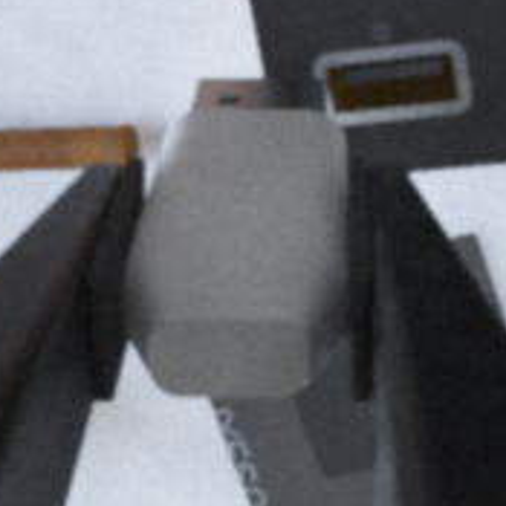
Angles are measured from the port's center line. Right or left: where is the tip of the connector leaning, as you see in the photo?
left

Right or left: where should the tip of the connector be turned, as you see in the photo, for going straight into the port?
right

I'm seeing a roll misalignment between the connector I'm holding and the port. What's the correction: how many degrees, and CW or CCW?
10.9° CCW

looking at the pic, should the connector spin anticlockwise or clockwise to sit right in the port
anticlockwise

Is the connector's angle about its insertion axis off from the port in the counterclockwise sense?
No.

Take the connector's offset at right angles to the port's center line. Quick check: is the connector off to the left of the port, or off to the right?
It's off to the left.

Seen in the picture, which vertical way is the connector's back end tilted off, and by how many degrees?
Down, 2.9°

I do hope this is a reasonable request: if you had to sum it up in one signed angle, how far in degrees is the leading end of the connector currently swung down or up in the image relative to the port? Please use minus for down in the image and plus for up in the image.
+2.9°

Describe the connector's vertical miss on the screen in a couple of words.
Too far down

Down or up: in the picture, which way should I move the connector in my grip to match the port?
up

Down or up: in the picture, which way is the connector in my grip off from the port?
down
